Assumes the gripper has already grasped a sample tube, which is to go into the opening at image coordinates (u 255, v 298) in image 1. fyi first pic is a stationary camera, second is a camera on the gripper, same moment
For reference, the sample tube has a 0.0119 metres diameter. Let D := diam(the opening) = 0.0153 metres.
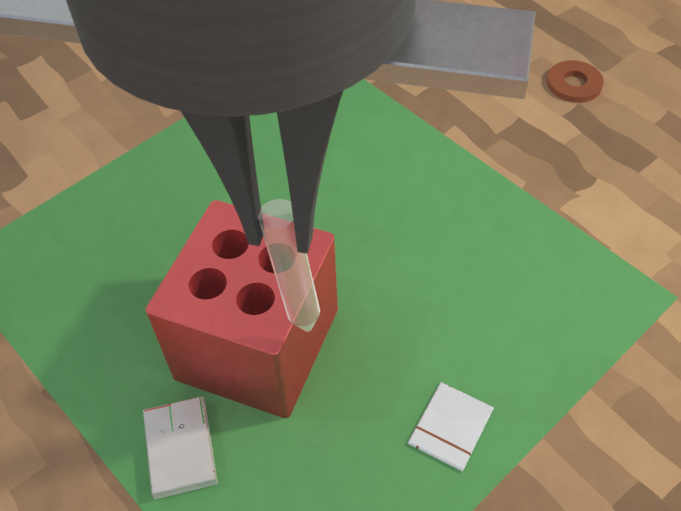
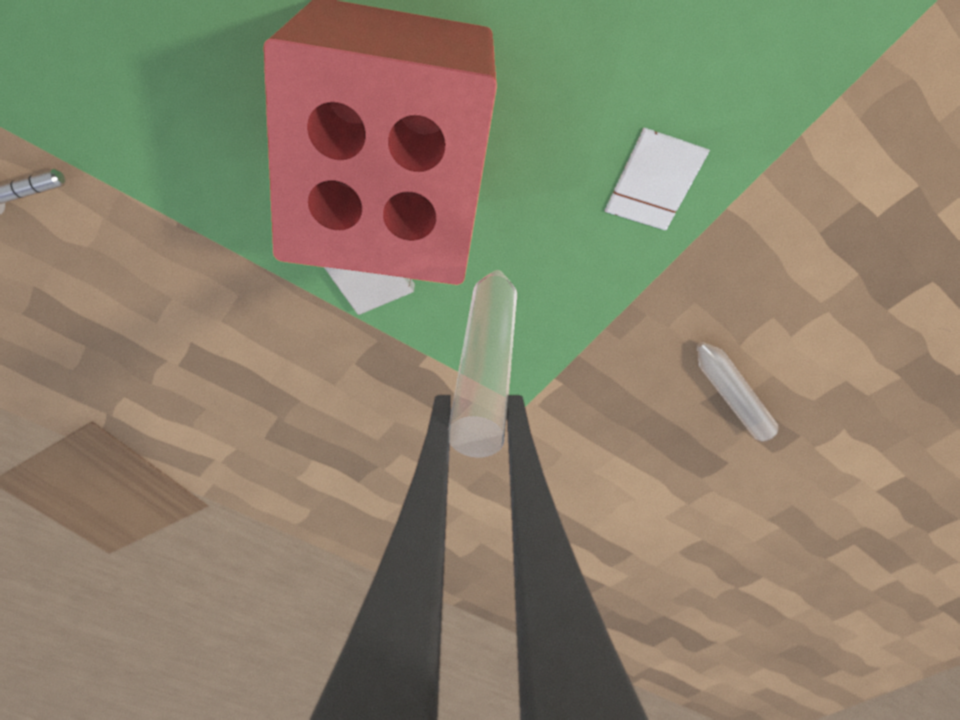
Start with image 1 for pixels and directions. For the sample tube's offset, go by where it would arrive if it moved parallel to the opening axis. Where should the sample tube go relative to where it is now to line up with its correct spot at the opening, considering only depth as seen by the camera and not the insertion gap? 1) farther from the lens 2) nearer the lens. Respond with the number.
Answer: 1
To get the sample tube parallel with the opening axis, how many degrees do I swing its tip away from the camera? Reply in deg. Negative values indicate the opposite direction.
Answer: 2
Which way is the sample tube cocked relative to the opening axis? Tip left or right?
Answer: Right
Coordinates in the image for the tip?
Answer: [307, 328]
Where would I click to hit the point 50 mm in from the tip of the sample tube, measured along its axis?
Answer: [285, 245]
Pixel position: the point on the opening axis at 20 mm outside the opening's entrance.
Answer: [249, 269]
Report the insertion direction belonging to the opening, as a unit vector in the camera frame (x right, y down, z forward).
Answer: [0.02, 0.60, 0.80]
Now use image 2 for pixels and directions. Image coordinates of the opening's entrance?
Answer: [409, 216]
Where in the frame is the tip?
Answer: [497, 274]
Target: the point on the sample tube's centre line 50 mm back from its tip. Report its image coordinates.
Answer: [482, 387]
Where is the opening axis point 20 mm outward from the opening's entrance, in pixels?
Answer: [403, 251]
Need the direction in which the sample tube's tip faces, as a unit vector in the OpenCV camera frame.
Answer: [0.09, -0.62, 0.78]
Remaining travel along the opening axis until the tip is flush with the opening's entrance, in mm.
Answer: 8.2 mm
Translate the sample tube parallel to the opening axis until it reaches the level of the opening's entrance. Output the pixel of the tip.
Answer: [496, 260]
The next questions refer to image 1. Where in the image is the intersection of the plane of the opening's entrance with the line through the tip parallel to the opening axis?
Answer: [309, 339]
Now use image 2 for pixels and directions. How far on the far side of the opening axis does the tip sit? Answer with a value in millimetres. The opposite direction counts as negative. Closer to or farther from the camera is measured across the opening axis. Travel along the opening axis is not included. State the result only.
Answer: 11.9
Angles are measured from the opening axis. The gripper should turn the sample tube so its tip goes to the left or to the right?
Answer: So the tip goes to the left.
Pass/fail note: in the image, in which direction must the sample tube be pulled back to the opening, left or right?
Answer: Left
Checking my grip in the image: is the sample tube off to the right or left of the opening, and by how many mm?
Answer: Right, 26.0 mm
